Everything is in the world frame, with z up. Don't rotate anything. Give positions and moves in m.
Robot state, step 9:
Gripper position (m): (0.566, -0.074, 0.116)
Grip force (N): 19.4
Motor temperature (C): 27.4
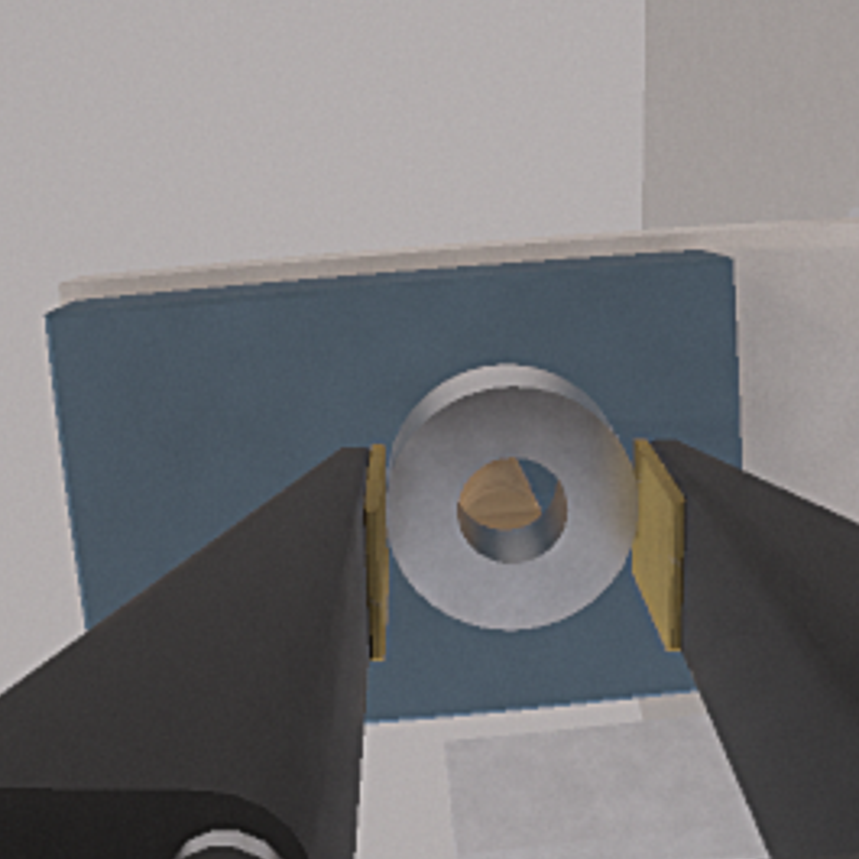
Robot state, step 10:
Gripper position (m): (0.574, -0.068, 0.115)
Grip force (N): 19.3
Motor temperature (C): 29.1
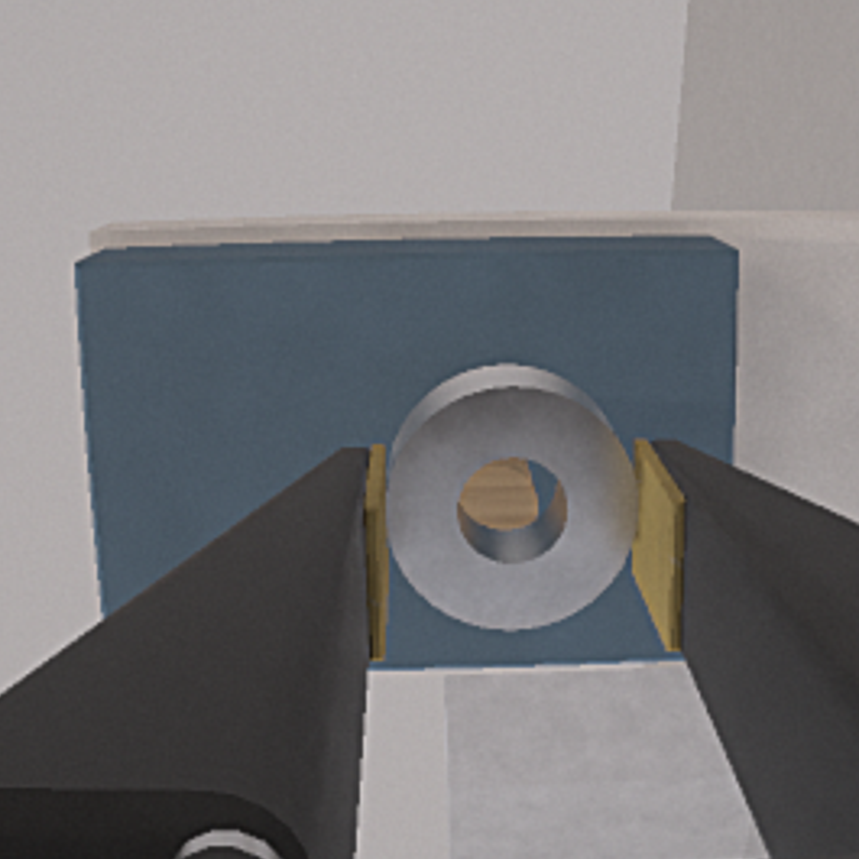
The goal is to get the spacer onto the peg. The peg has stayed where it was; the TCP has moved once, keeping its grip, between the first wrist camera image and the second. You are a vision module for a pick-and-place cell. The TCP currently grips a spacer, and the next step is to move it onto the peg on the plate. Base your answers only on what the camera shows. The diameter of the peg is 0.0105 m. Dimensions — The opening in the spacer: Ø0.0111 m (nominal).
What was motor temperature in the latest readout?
29.1 C

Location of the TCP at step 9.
(0.566, -0.074, 0.116)
